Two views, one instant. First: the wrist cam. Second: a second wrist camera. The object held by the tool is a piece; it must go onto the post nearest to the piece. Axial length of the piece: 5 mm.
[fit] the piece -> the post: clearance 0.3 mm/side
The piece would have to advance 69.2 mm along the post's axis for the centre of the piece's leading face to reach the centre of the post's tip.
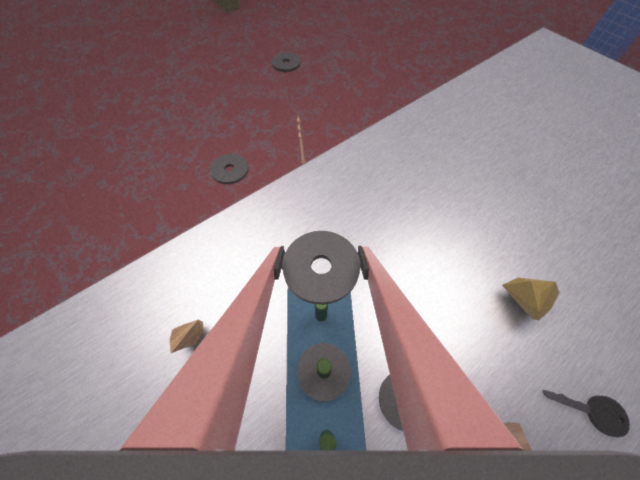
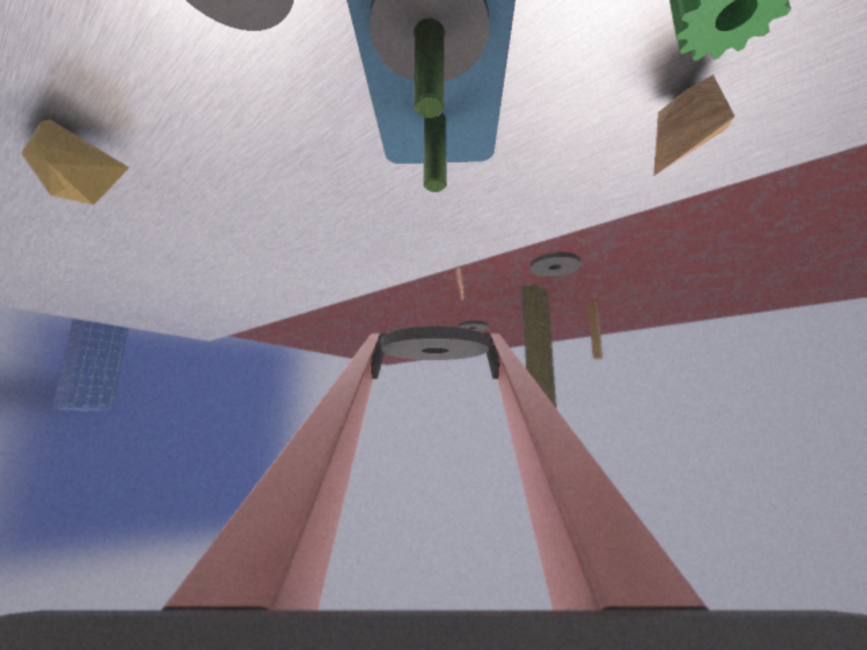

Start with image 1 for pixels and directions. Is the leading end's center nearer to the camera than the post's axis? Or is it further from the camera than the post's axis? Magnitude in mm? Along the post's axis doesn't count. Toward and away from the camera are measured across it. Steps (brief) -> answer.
Image 1: leading end at [321, 267], post at [321, 303]
Image 2: leading end at [435, 339], post at [435, 186]
Let g be the gap along the axis, d the offset away from image 1's camera, and s the offset to the right in image 1
s ≈ 0.0 mm
In image 1 it looks 19.0 mm out along the axis: 0.3 g + 0.95 d = 19.0
In image 2 it looks 56.4 mm out along the axis: 0.83 g + 0.56 d = 56.4
Solving: g = 69.2 mm, d = -1.9 mm
Answer: Nearer, 1.9 mm

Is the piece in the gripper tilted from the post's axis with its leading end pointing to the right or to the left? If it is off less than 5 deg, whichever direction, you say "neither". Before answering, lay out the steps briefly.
Leading end at [321, 267]
10 mm back along its center line: [321, 259]
If it were straight, that would be at [321, 259]
The difference has a component of 0.0 px to the left
At about 1.94 px/mm, that's 0.0 / 1.94 = 0.0 mm
Its back end leans asin(0.0 / 10) = 0° that way
Answer: neither
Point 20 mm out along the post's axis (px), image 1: [321, 294]
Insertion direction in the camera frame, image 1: [0.00, 0.48, 0.88]
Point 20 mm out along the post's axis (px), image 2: [435, 227]
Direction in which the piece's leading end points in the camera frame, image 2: [0.00, -0.97, 0.25]
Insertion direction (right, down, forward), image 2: [0.00, -0.97, 0.25]
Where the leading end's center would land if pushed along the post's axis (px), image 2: [435, 184]
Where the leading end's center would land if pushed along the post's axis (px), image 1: [321, 305]

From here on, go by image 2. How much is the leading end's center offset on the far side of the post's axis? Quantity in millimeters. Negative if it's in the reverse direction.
-1.7
